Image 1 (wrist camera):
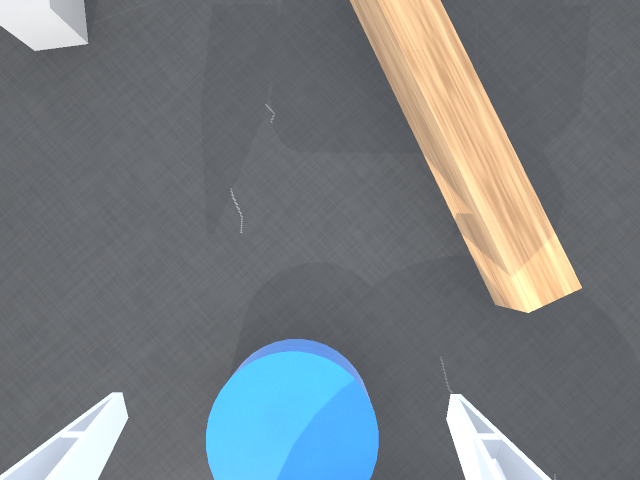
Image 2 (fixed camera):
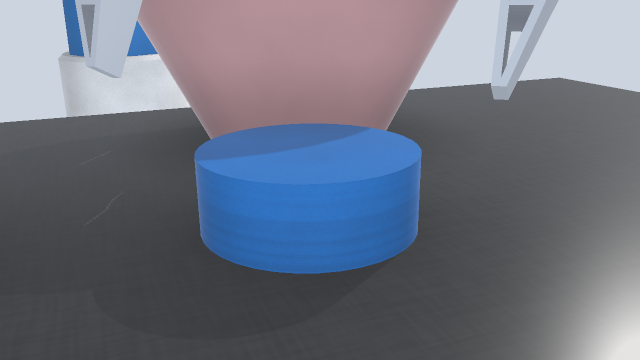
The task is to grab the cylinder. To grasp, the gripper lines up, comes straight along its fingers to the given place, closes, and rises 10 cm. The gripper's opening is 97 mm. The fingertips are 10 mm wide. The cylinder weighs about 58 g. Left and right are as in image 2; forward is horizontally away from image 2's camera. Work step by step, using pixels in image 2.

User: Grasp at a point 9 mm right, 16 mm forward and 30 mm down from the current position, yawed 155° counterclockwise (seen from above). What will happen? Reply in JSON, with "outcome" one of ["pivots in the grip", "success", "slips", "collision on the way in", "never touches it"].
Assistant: Open fingertips: [217, 150] and [470, 234]
Their height above the table: 13 mm
Way in: clear.
The fingers overlap it by 13 mm from their tips.
Width at the pads: 60 mm
Once gripped, the pads press on it head-on.
Weight: about 58 g
Center of mass: [308, 186]
The pads can hold that.
Answer: {"outcome": "success"}
